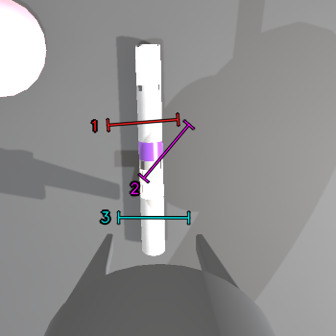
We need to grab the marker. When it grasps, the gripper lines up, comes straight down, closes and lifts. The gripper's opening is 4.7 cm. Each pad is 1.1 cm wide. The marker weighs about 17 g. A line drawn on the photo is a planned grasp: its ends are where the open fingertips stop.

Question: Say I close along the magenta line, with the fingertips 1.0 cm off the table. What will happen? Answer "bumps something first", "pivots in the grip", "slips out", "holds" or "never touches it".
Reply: bumps something first
